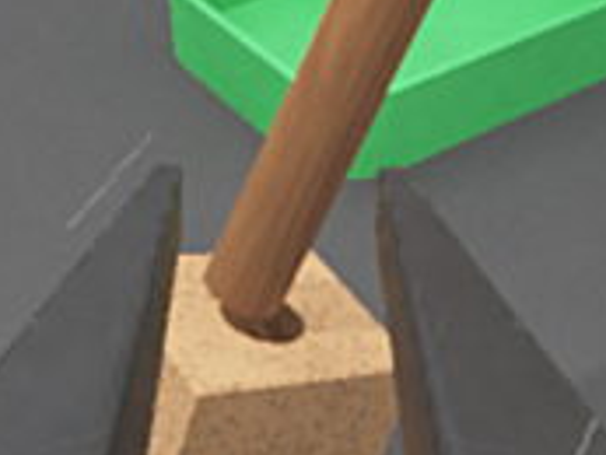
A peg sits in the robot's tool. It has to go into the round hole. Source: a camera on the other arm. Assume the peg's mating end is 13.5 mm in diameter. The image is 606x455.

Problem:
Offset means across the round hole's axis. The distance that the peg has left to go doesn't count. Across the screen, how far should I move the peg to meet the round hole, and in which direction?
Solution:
4.3 mm to the right
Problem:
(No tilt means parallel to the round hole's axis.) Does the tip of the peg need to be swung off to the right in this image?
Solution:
Yes.
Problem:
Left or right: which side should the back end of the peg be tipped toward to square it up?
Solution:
Left
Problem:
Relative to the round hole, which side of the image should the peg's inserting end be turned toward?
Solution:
Right
